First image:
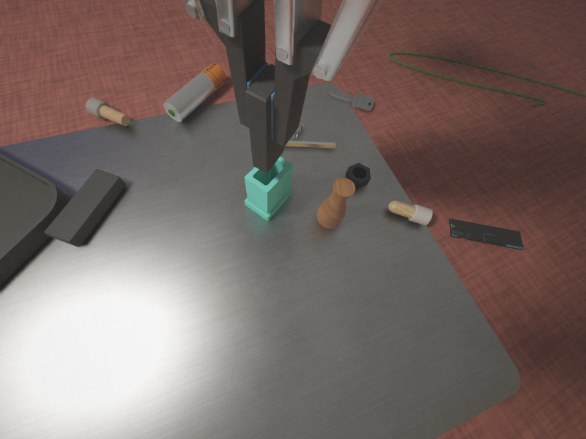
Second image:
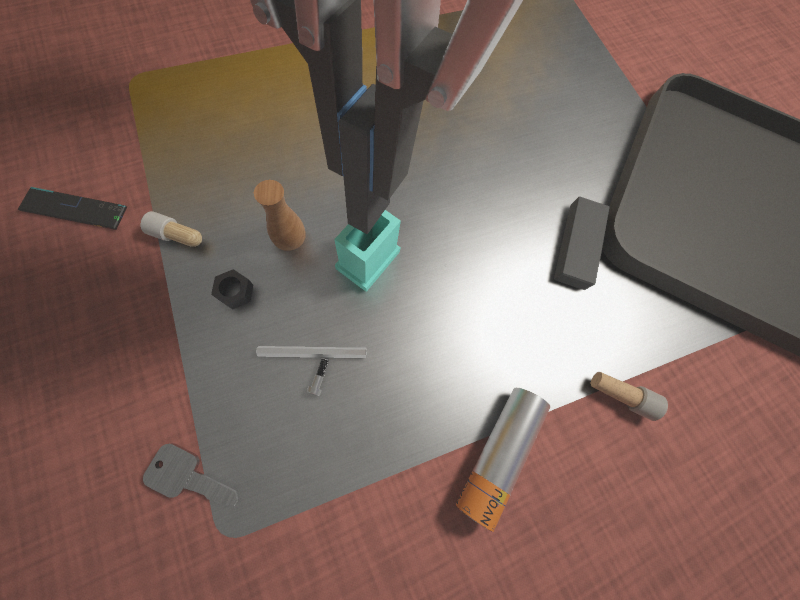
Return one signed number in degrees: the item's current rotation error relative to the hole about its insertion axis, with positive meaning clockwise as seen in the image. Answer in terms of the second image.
-6
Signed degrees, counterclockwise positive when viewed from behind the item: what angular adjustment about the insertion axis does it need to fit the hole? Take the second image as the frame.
-6
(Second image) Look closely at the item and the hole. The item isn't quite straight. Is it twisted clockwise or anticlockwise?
anticlockwise
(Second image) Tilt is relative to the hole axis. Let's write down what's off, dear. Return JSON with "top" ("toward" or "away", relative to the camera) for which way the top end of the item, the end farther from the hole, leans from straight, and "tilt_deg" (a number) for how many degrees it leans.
{"top": "away", "tilt_deg": 4}
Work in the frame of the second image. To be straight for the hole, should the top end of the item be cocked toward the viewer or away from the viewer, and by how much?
Toward the viewer, 4°
